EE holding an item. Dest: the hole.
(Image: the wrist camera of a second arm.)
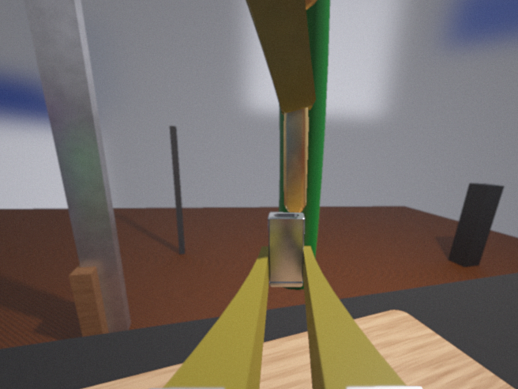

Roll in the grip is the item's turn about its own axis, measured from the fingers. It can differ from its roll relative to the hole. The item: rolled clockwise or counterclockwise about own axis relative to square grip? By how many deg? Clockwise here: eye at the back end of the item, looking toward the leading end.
clockwise, 9 degrees

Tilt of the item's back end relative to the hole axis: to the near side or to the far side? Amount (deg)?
near side, 1 degree

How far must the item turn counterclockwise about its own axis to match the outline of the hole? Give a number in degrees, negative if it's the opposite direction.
9

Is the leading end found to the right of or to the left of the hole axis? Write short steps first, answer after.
Leading end at [294, 211], hole at [286, 215]
Gap along the axis ≈ 2.8 mm
Pushed straight in, it lands at [294, 216]
Its miss has a component of 8.6 px right
Scale that way ≈ 1.89 px/mm
Offset = 8.6 / 1.89 = 4.6 mm
So: right
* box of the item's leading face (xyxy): [288, 210, 301, 212]
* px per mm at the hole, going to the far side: 0.4
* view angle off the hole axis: 76 degrees
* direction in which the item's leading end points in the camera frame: [-0.01, 0.94, 0.34]
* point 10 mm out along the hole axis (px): [286, 196]
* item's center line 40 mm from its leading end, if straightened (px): [296, 127]
